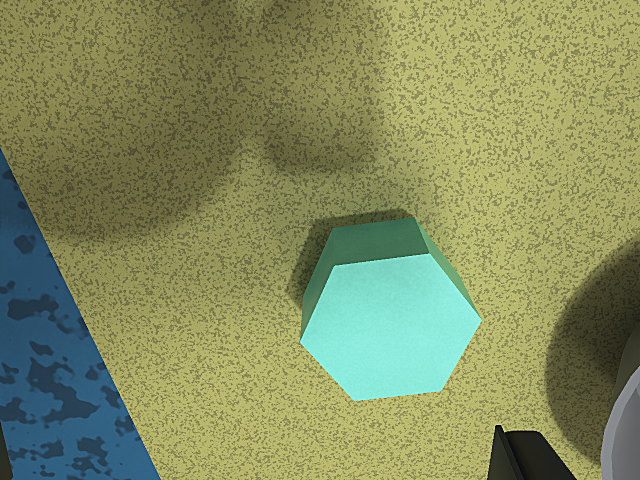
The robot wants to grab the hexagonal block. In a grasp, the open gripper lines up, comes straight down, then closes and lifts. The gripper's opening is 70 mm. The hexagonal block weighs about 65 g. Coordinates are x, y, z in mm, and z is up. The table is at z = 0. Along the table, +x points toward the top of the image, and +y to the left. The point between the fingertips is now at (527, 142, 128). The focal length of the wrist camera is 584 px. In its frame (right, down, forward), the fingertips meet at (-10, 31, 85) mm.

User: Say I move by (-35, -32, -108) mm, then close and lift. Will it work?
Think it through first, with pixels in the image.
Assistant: Open fingertips: (283, 305) and (489, 308)
Their height above the table: 20 mm
Way in: clear.
The fingers overlap it by 13 mm from their tips.
Width at the pads: 56 mm
Once gripped, the pads press on it about 10° from head-on.
Weight: about 65 g
Center of mass: (385, 306), 2 mm horizontally from the middle of where it's gripped
The pads can hold that.
Answer: Yes

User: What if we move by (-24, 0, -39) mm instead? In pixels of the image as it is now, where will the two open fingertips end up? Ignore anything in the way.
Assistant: (116, 409) and (432, 413)
